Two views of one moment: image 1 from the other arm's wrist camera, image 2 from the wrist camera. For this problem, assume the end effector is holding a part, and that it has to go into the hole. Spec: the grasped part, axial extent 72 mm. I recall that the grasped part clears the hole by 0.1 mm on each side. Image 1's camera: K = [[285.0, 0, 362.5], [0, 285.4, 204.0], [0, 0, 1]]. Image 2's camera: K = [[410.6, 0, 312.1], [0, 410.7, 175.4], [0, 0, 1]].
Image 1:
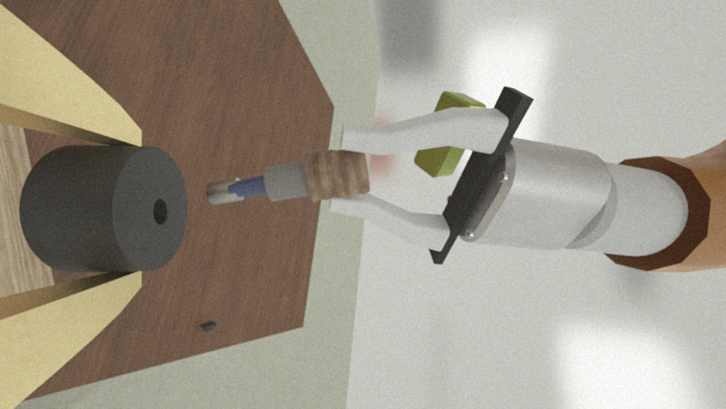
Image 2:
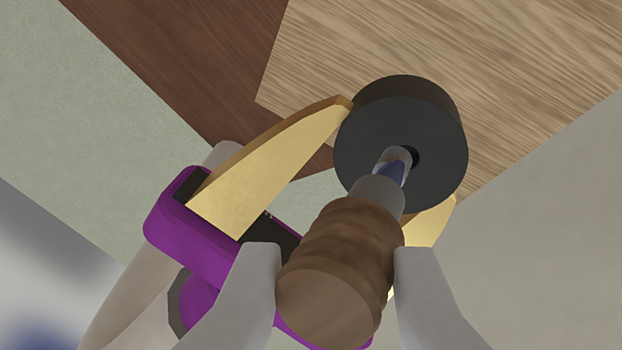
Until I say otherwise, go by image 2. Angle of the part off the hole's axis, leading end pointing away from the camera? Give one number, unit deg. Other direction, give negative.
2

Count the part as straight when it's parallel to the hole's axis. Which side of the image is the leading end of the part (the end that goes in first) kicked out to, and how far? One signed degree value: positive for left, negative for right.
-10°

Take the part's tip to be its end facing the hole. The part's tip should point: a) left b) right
a

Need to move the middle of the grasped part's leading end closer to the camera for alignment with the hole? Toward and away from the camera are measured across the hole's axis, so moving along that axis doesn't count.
no

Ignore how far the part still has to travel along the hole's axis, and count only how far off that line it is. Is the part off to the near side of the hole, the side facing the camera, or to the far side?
near
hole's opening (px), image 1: (161,211)
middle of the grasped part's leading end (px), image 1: (211,193)
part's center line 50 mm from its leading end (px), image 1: (319,176)
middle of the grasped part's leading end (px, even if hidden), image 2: (396,159)
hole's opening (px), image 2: (404,158)
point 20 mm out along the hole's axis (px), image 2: (404,185)
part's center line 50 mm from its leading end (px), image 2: (353,246)
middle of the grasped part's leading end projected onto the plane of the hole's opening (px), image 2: (398,136)
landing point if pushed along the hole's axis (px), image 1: (168,193)
